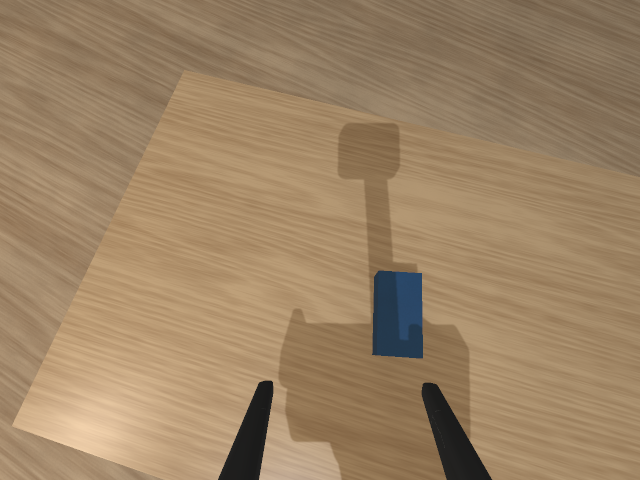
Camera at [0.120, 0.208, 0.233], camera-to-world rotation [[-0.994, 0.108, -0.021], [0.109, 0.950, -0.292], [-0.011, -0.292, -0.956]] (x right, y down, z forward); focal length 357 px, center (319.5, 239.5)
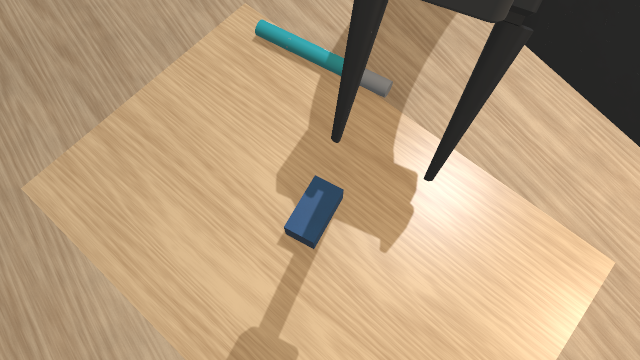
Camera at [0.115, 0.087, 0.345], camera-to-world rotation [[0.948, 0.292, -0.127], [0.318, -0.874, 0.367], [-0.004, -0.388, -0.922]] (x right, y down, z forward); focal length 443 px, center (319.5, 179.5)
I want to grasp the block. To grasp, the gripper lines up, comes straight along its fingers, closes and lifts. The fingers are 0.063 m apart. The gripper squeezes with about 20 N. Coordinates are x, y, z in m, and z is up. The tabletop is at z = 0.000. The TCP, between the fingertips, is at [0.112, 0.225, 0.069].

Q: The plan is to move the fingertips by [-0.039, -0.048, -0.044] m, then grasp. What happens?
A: The fingers miss it, and close on air.

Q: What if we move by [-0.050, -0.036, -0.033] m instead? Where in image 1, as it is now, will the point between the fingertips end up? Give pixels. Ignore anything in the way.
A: [425, 300]

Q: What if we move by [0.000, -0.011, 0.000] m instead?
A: [343, 359]

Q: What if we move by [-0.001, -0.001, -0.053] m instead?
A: [342, 376]
